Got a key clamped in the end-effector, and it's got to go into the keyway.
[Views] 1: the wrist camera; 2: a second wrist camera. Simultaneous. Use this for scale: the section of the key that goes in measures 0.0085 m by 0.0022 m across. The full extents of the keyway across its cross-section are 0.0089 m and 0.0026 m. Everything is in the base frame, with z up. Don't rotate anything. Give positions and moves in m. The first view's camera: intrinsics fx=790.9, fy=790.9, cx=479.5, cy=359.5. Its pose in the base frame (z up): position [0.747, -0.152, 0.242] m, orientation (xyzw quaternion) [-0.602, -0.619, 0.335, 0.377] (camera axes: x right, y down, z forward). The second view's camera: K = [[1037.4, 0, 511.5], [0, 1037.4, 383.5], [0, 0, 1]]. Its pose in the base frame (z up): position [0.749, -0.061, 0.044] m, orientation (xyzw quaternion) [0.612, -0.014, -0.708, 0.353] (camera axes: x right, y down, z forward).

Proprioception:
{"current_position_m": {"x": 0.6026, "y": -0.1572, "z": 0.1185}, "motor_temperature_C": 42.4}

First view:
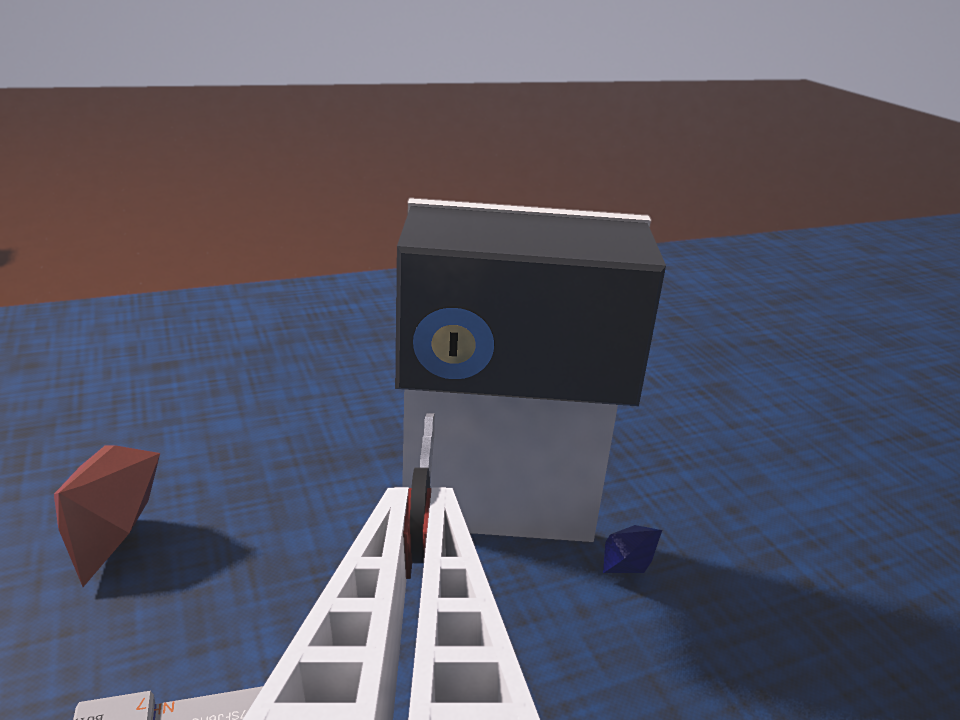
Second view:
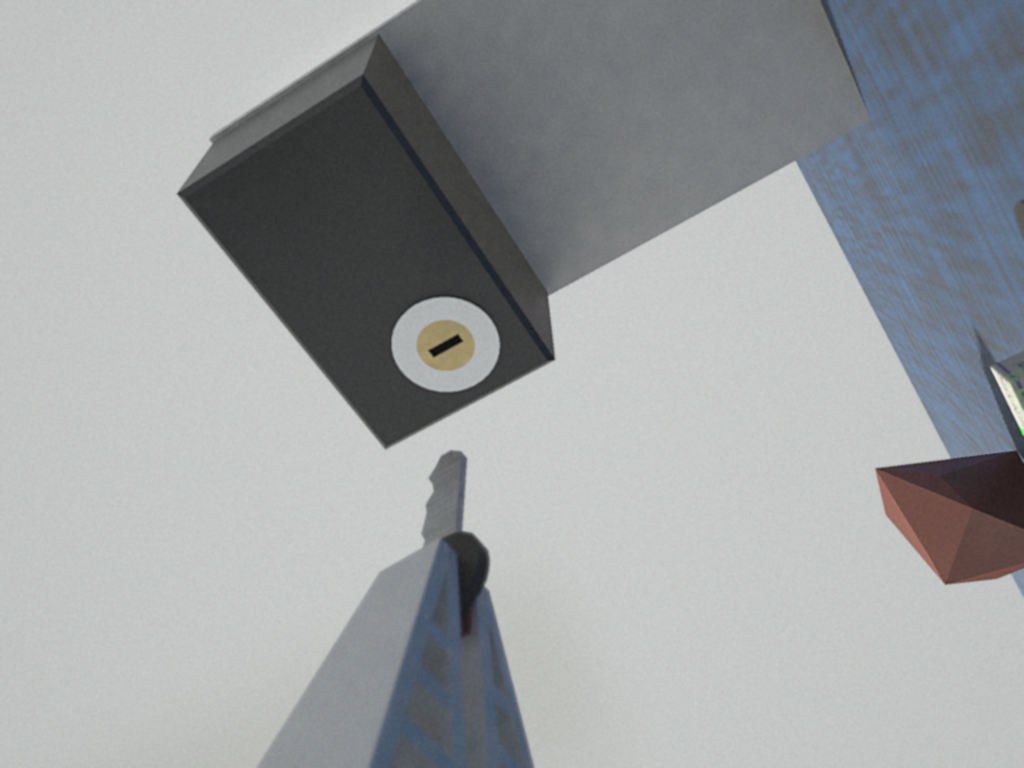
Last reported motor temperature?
42.4 C

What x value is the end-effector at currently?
0.6026 m
